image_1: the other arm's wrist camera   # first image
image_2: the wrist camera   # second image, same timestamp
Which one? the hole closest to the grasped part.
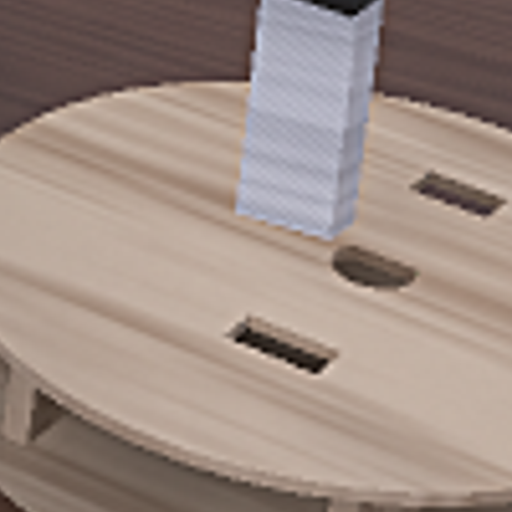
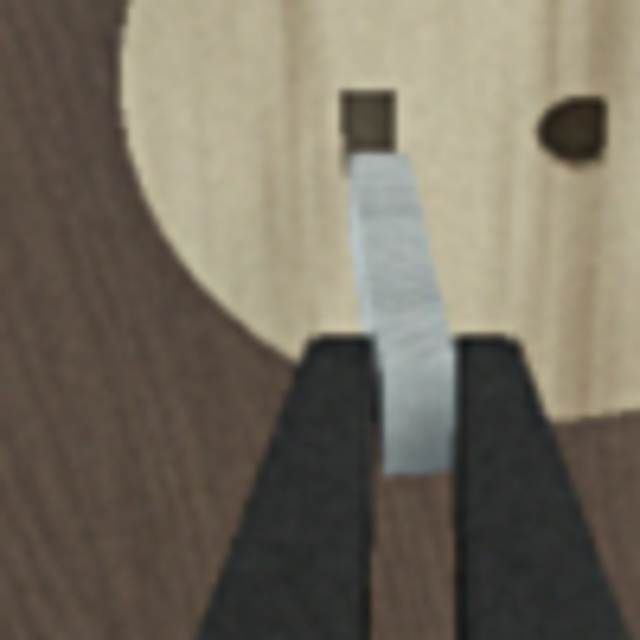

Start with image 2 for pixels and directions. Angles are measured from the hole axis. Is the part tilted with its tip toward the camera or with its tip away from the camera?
It's tilted 6.0° with its tip away from the camera.
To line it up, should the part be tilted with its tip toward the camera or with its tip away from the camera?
Tilt it 6.0° with its tip toward the camera.
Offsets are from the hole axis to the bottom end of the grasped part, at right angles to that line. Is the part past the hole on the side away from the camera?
No
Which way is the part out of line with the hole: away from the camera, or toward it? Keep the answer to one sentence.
It is out of line toward the camera.
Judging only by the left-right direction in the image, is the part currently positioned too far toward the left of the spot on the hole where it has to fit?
No
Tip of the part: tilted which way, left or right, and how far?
5.9° to the left
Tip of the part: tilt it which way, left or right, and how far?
5.9° to the right
